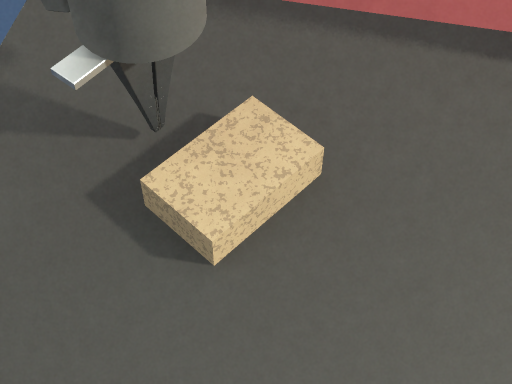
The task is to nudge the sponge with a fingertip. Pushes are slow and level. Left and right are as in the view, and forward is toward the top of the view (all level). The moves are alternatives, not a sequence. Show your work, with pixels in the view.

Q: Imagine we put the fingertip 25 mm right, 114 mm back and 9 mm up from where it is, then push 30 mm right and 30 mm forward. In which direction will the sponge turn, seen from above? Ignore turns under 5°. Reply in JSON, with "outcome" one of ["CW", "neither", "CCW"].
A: Center of mass: [234, 176]
Path: [182, 255] to [230, 216]
Looking along the push, its line passes 25 mm right of the center of mass.
Pushing on the right turns it counterclockwise.
Answer: {"outcome": "CCW"}

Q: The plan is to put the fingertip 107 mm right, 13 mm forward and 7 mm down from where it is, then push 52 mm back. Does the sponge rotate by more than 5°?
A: Center of mass: [234, 176]
Path: [302, 120] to [305, 175]
Looking along the push, its line passes 50 mm left of the center of mass.
Pushing on the left turns it clockwise.
Answer: Yes.

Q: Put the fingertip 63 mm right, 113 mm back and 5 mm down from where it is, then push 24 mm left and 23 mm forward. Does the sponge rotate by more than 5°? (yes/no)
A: Center of mass: [234, 176]
Path: [243, 266] to [207, 235]
Looking along the push, its line passes 43 mm left of the center of mass.
Pushing on the left turns it clockwise.
Answer: yes

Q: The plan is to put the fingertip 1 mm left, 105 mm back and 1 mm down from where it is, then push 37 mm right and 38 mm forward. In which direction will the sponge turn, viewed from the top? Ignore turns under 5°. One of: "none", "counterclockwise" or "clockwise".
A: Center of mass: [234, 176]
Path: [143, 252] to [203, 204]
The line of the push goes through the center of mass.
That leaves almost no lever to turn it.
Answer: none

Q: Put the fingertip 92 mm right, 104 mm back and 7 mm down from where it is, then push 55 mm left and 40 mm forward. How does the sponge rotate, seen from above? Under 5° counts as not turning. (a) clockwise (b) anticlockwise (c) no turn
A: Center of mass: [234, 176]
Path: [287, 255] to [206, 205]
Looking along the push, its line passes 26 mm left of the center of mass.
Pushing on the left turns it clockwise.
Answer: a
